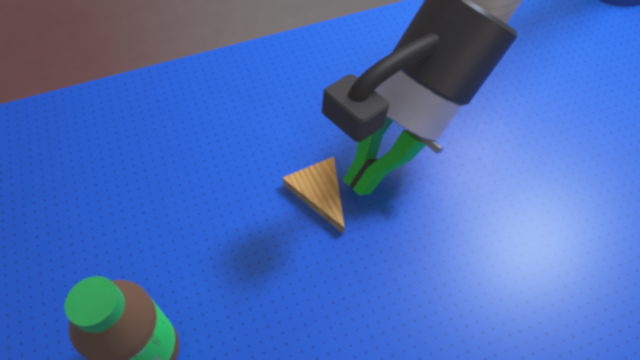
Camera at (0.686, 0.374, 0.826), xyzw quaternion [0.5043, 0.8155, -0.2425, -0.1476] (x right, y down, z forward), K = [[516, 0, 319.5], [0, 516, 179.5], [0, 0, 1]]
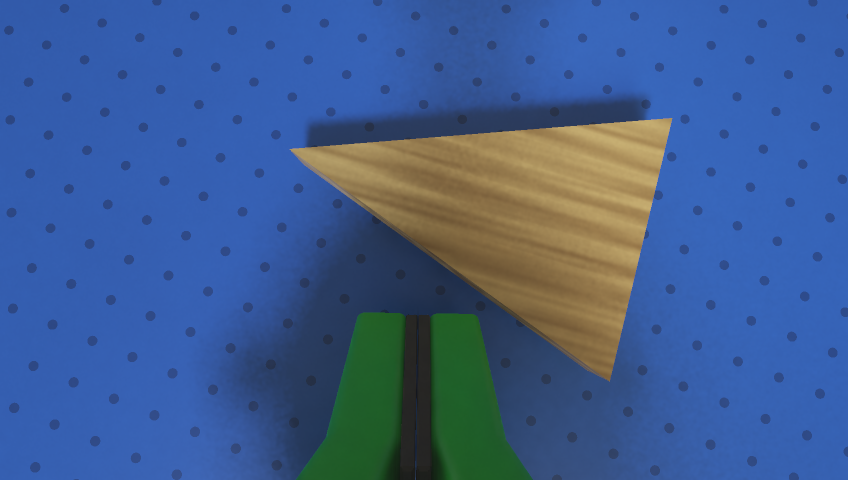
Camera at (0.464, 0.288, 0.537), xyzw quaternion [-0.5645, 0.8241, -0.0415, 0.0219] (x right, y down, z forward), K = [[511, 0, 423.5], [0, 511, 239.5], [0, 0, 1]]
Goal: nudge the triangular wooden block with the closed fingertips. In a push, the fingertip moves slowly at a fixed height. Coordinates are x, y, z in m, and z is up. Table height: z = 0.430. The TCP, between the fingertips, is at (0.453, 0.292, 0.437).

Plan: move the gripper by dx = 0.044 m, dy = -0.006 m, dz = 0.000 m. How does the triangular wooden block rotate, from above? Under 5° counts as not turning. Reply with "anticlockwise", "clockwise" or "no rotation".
clockwise
